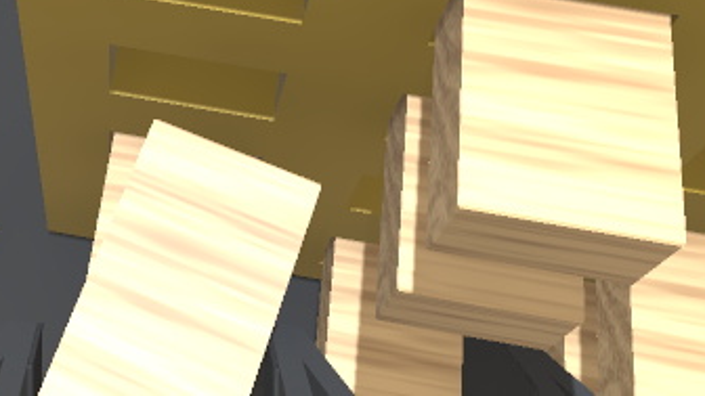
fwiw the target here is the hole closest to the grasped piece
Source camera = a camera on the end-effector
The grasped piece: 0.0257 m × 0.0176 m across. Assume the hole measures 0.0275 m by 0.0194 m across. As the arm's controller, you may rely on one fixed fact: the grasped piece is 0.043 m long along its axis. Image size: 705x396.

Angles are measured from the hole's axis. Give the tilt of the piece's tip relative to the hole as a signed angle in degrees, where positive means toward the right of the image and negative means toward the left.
+13°

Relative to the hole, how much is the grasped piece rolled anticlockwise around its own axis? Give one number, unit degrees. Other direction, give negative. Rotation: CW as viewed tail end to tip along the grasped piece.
2

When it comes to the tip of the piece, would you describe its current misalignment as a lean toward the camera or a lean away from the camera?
Toward

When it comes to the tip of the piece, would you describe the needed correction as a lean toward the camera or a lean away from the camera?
Away

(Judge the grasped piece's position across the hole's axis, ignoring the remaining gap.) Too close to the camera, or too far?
Too close.

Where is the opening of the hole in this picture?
(194, 83)

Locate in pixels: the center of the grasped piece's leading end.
(235, 167)

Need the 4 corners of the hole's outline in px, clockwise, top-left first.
(109, 44), (287, 73), (273, 120), (109, 92)

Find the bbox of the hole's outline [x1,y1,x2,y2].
[109, 44, 287, 120]

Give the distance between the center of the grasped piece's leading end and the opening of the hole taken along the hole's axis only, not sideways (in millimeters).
14

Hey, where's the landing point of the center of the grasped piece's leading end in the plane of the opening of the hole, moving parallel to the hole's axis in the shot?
(246, 83)

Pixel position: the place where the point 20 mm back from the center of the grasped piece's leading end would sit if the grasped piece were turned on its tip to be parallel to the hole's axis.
(217, 303)
